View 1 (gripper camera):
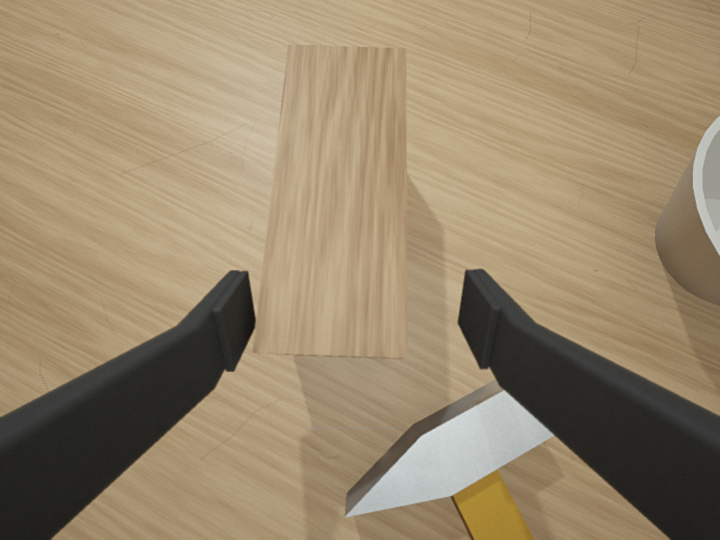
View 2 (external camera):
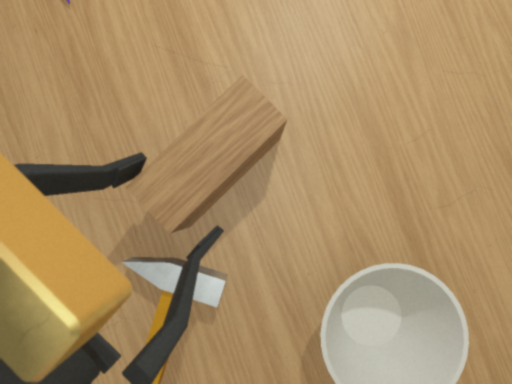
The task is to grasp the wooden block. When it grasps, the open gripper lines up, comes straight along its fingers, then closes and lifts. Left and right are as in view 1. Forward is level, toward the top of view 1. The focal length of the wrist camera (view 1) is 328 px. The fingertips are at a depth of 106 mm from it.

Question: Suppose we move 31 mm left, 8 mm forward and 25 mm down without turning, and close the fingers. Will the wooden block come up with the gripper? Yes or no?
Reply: No
